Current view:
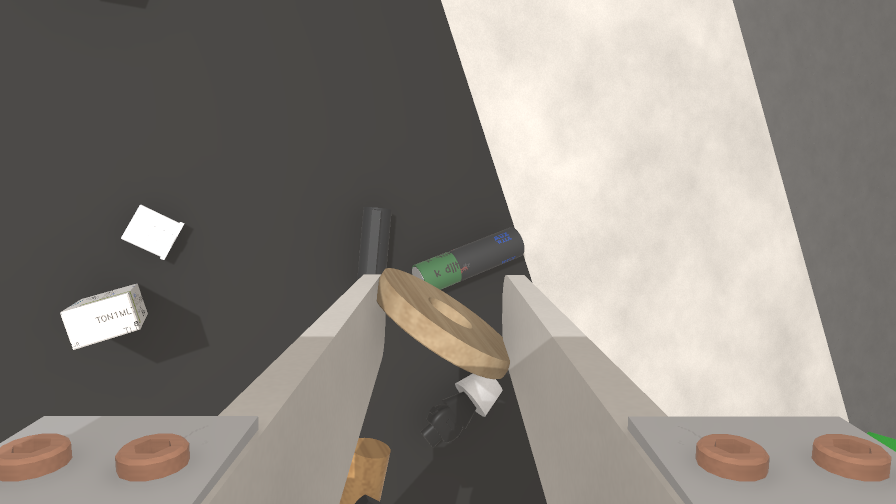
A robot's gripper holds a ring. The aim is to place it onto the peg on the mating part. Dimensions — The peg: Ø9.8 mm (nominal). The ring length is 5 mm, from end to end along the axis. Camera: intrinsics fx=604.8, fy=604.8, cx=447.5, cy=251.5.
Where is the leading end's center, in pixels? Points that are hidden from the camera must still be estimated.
[438, 330]

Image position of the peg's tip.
[370, 447]

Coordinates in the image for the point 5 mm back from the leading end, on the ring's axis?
[450, 312]

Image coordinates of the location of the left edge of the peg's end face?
[349, 443]

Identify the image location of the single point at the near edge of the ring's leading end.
[436, 354]

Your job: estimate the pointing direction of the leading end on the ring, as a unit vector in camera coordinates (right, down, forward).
[-0.55, 0.83, 0.12]

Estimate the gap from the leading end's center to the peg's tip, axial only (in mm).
30.7

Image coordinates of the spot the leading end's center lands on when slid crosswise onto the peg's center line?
[395, 322]

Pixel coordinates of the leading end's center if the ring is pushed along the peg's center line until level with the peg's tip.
[411, 454]

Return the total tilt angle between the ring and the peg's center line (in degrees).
21
